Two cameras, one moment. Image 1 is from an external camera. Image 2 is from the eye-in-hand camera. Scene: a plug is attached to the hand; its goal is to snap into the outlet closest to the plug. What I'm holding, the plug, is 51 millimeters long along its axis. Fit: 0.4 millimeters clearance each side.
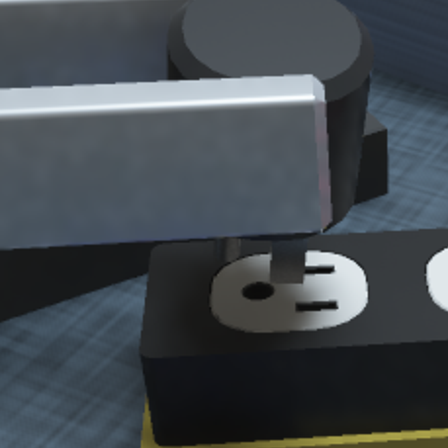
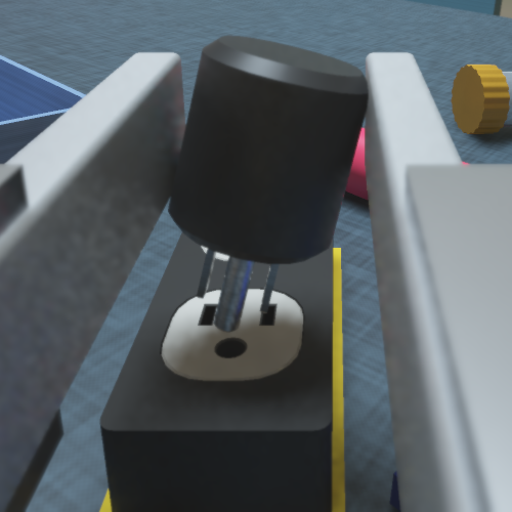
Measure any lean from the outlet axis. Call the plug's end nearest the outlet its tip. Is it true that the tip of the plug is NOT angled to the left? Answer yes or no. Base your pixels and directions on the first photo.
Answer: no
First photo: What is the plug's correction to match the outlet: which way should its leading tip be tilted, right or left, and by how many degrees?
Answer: Right, 7 degrees
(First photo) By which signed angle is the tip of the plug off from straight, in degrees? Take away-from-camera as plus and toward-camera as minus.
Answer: +14°
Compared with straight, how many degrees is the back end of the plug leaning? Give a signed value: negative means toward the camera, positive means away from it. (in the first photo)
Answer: -14°
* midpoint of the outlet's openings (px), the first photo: [288, 289]
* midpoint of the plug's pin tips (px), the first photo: [258, 256]
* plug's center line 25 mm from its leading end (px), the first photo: [264, 155]
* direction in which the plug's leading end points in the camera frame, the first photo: [-0.14, 0.63, 0.77]
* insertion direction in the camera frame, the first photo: [0.00, 0.80, 0.61]
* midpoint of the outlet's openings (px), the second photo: [235, 329]
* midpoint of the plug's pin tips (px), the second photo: [230, 311]
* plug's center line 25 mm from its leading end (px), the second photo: [258, 191]
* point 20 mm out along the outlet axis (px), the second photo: [230, 242]
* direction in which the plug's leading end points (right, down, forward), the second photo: [-0.24, 0.95, 0.18]
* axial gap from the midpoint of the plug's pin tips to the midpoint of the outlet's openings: 7.9 mm
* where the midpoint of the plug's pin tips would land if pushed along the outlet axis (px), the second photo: [231, 345]
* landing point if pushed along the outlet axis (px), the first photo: [261, 291]
